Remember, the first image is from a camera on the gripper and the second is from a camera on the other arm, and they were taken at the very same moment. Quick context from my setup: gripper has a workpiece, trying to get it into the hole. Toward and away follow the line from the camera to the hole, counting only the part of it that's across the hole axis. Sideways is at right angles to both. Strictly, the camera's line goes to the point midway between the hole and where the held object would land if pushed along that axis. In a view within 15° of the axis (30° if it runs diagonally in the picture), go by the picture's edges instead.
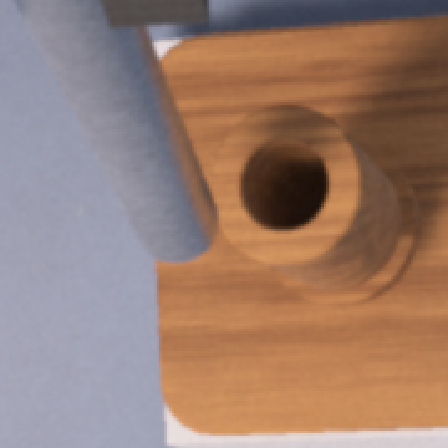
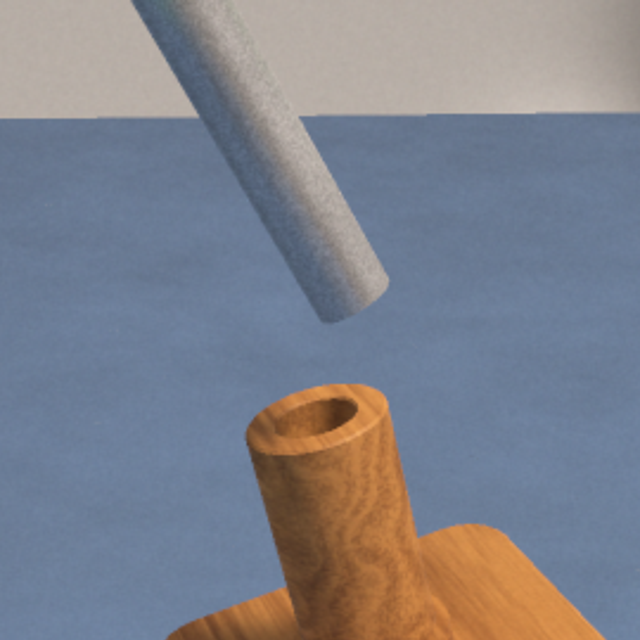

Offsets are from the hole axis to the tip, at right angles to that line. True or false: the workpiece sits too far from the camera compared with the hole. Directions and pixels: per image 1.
True
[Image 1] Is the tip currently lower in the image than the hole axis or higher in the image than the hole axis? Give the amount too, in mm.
Lower, 11 mm
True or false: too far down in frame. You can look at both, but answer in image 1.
True
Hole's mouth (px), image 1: [284, 184]
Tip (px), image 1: [177, 223]
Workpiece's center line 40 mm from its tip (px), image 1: [101, 54]
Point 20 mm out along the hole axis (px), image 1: [248, 157]
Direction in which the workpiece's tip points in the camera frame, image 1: [0.10, 0.17, 0.98]
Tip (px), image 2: [354, 299]
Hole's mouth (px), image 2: [315, 416]
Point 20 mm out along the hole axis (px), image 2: [280, 280]
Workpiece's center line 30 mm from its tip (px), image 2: [233, 89]
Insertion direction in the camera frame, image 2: [0.25, 0.79, 0.56]
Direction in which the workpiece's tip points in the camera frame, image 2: [0.52, 0.71, 0.47]
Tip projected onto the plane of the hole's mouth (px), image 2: [382, 424]
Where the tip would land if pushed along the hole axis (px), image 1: [215, 241]
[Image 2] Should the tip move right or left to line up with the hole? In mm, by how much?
Left, 9 mm
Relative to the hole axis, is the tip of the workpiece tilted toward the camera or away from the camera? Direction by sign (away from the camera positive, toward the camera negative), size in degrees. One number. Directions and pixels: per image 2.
-2
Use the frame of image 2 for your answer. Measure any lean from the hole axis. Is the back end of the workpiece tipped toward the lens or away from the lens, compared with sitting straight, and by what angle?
Away from the lens, 2°
